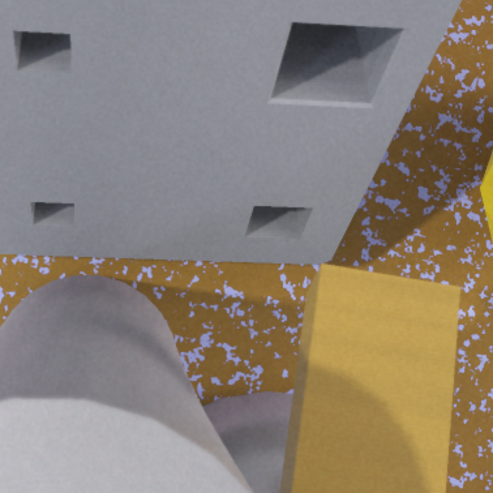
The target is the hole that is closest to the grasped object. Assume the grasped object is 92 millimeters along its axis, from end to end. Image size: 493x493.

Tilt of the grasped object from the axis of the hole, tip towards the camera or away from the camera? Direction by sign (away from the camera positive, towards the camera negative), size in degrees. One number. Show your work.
If it were straight, the grasped object would be seen about 63° from end-on
It's seen about 76° from end-on
Its tail end leans 76 - 63 = 13° away from the camera, so its tip points towards the camera
So: -13
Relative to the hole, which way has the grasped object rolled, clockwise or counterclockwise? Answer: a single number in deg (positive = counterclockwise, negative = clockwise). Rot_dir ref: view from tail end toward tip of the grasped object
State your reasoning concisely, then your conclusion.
Across its tip, its midline runs from x=313, y=279 to x=441, y=301
Matched to the hole, that would run from x=314, y=277 to x=439, y=302
So it's rolled about 6° counterclockwise
So: 6
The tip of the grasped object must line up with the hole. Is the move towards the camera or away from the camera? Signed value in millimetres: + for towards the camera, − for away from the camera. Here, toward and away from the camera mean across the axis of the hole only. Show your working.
Tip at x=377, y=290, hole at x=334, y=68
Gap along the axis ≈ 38.1 mm
Pushed straight in, it lands at x=338, y=70
Its miss has a component of 2.9 px away from the camera
Scale that way ≈ 4.39 px/mm
Offset = 2.9 / 4.39 = 0.7 mm
So: 0.7
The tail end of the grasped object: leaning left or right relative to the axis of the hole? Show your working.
Tip at x=377, y=290
20 mm back along its center line: x=359, y=452
If it were straight, that would be at x=404, y=447
The difference has a component of 45.9 px left
At about 8.79 px/mm, that's 45.9 / 8.79 = 5.2 mm
Its tail end leans asin(5.2 / 20) = 15° that way, so its tip points right
So: Left
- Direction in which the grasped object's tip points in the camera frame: [0.18, -0.93, 0.32]
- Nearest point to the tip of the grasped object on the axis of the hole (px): x=372, y=288
